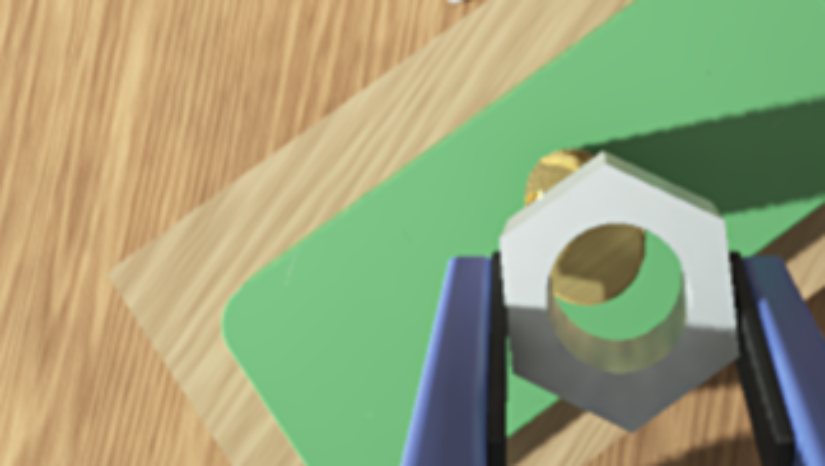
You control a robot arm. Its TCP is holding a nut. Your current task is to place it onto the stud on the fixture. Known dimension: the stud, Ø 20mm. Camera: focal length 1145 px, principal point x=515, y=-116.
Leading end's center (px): x=615, y=271
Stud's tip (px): x=587, y=246
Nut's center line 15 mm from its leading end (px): x=617, y=293
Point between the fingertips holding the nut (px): x=615, y=278
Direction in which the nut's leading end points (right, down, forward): [0.07, 0.12, 0.99]
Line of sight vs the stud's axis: 12°
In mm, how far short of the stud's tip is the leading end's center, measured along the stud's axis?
Unclear when looking along the axis: probably 0 to 16 mm. A side view would settle it.
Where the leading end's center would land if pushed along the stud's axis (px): x=610, y=257
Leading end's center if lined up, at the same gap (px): x=591, y=259
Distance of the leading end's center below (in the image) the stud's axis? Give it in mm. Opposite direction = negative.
1.9
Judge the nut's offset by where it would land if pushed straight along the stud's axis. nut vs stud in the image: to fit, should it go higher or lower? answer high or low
high
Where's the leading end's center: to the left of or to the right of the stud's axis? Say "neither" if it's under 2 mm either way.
Right
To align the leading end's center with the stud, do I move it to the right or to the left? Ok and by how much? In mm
Left, 3.8 mm
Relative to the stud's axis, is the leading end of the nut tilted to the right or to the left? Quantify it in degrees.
Right, 4°
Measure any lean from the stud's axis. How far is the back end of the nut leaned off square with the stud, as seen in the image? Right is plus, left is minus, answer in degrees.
-4°
